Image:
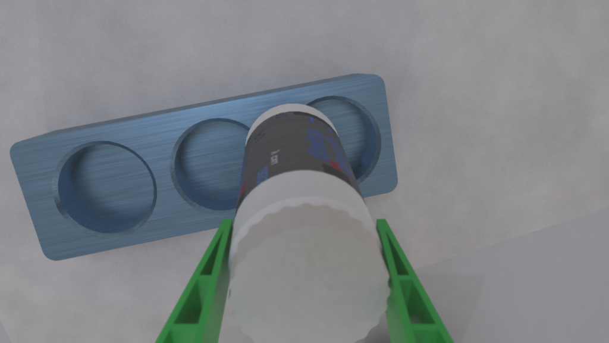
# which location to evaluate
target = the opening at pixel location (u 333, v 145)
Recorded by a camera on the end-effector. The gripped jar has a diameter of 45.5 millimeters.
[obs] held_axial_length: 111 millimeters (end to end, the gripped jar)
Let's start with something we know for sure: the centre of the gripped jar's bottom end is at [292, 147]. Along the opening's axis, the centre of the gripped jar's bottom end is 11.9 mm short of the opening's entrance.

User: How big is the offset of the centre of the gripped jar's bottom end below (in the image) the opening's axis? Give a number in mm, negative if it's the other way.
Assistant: -1

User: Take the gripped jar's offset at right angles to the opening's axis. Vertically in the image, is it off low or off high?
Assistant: High

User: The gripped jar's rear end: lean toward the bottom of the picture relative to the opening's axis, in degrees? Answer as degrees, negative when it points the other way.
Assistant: 11.1

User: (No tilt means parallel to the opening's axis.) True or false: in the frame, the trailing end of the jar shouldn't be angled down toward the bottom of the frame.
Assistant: True

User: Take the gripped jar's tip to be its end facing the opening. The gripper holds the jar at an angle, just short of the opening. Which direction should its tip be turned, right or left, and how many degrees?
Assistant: Left, 1.7 degrees

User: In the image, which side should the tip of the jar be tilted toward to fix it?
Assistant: Left

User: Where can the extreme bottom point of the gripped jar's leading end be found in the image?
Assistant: [292, 186]

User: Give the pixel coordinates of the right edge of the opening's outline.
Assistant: [377, 144]

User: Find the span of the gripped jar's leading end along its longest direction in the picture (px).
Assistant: 85 px

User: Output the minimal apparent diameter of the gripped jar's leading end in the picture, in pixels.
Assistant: 79 px

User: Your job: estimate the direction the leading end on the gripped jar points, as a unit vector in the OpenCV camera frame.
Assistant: [-0.07, -0.40, 0.91]

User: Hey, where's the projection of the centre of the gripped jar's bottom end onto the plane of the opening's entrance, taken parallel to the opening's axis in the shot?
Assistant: [290, 143]
